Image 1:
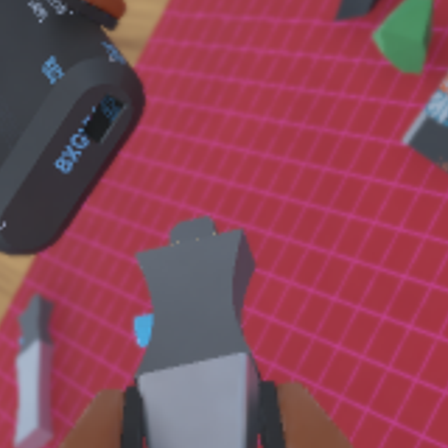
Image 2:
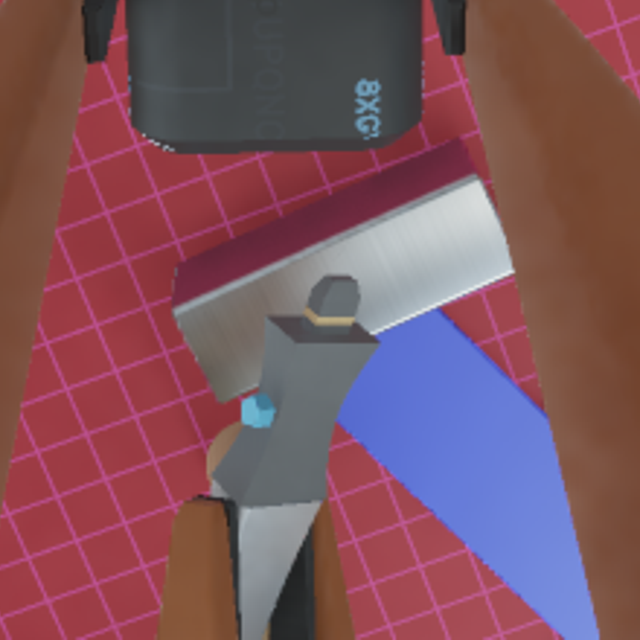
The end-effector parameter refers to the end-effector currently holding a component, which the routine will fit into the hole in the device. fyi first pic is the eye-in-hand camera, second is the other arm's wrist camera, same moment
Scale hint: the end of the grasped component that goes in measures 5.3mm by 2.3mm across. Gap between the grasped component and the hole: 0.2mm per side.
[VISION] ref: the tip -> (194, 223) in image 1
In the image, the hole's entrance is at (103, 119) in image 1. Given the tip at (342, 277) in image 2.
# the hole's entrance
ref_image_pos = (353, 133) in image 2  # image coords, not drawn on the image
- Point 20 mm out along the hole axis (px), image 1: (152, 193)
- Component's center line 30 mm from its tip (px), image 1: (201, 419)
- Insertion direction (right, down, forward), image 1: [-0.34, -0.55, 0.77]
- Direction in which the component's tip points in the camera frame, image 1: [-0.04, -0.72, 0.69]
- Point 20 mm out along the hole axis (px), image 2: (354, 312)
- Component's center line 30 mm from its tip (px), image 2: (255, 526)
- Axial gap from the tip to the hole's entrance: 20 mm
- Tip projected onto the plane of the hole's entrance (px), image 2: (340, 107)
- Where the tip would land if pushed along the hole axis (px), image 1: (143, 150)

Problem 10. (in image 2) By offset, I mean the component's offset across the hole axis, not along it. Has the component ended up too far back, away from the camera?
Yes

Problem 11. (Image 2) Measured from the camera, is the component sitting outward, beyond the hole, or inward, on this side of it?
Outward

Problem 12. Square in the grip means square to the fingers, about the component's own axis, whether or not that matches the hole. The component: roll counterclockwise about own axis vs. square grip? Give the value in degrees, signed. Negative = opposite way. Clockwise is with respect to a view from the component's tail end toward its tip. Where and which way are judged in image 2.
+15

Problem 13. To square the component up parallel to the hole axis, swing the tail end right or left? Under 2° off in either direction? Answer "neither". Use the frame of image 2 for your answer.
Right

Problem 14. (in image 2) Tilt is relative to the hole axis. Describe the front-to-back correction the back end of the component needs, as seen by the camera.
Leaning away from the camera

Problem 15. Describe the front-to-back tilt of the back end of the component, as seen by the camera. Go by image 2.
Leaning toward the camera

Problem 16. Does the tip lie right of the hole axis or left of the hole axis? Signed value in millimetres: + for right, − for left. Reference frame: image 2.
-1

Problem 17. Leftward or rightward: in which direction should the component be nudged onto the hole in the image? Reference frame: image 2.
Rightward

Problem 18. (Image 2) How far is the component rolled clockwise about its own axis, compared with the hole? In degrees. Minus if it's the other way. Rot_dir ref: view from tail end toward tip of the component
+35

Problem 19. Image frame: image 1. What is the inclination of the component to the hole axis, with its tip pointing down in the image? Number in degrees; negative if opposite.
-11
